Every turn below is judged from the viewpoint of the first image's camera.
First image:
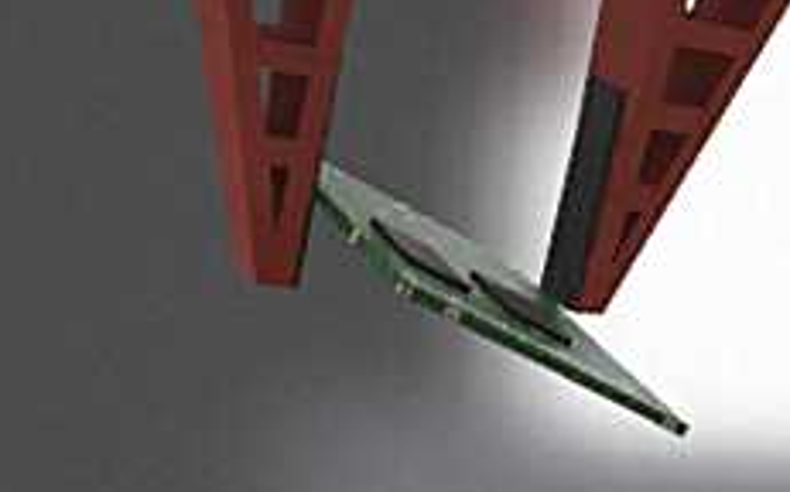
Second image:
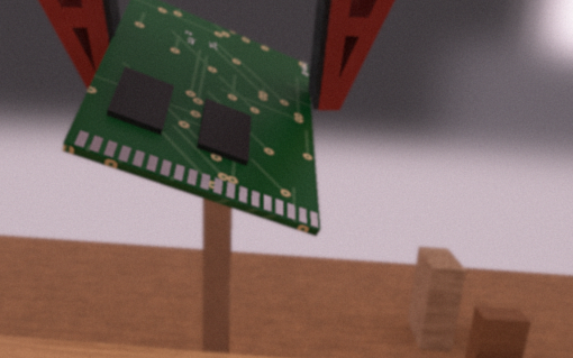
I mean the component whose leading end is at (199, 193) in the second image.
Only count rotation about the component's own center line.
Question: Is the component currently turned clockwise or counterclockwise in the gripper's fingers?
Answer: Clockwise
